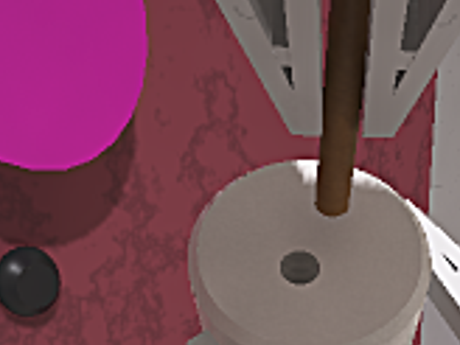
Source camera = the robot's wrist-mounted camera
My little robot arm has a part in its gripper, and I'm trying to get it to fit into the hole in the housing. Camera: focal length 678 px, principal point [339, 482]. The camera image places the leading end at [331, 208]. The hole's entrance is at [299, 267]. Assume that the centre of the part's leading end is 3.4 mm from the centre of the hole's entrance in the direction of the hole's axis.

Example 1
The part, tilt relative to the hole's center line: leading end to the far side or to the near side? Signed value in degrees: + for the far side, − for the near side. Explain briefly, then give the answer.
Leading end at [331, 208]
20 mm back along its center line: [344, 77]
If it were straight, that would be at [338, 94]
The difference has a component of 19.5 px to the far side
At about 5.94 px/mm, that's 19.5 / 5.94 = 3.3 mm
Its back end leans asin(3.3 / 20) = 9° that way, so its leading end points to the near side
Answer: -9

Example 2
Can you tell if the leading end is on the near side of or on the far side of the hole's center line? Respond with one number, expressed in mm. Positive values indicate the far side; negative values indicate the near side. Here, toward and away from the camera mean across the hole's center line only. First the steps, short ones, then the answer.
Leading end at [331, 208], hole at [299, 267]
Gap along the axis ≈ 3.4 mm
Pushed straight in, it lands at [330, 223]
Its miss has a component of 45.5 px to the far side
Scale that way ≈ 5.33 px/mm
Offset = 45.5 / 5.33 = 8.5 mm
Answer: 8.5
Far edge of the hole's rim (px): [300, 251]
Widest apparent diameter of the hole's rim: 40 px
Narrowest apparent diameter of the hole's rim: 33 px
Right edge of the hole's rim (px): [319, 268]
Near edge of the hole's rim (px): [299, 284]
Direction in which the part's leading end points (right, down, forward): [-0.09, 0.48, 0.87]
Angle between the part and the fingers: 29 deg
